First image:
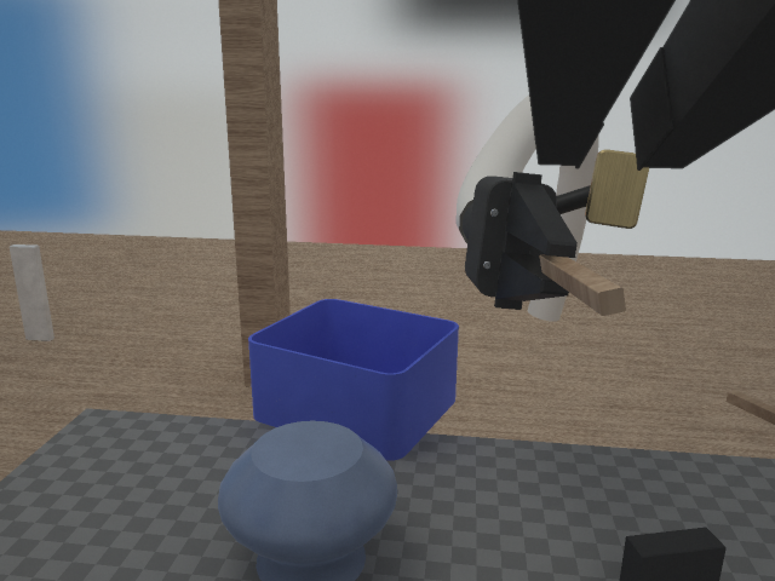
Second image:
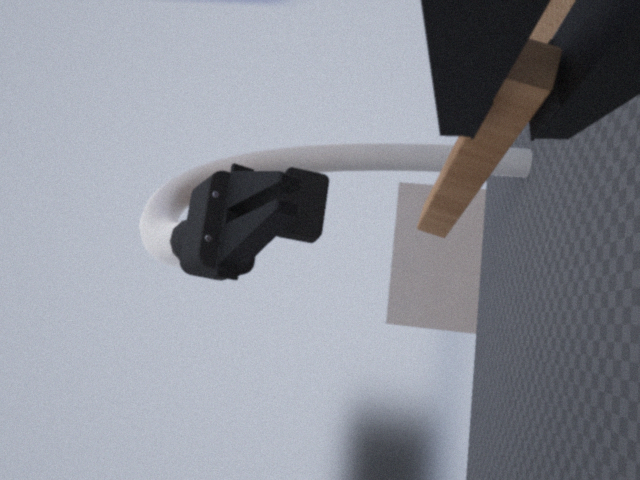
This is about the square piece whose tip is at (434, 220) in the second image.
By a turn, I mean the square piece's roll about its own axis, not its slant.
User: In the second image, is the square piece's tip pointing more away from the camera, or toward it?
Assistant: away
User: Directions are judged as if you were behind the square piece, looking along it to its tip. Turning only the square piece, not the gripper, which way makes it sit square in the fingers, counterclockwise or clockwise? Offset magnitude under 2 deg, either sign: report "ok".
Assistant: counterclockwise
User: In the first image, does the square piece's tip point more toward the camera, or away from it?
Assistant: toward
